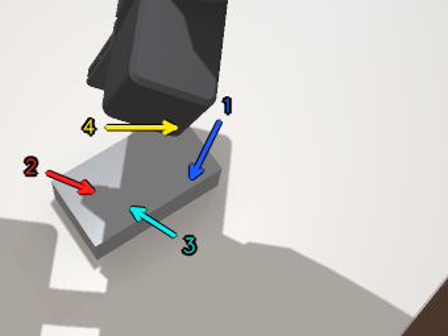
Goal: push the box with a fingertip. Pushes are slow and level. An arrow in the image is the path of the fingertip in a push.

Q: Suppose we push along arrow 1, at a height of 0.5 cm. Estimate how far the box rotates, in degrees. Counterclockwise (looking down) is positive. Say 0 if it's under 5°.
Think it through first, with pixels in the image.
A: The push goes from [219, 122] to [191, 177].
In the image, it goes mostly down.
The center of mass is at [136, 183]. Projected to the push's height, it's at [136, 189].
The push's line passes right of the center of mass.
Pushing down, right of the center of mass, turns it clockwise.
Answer: -13
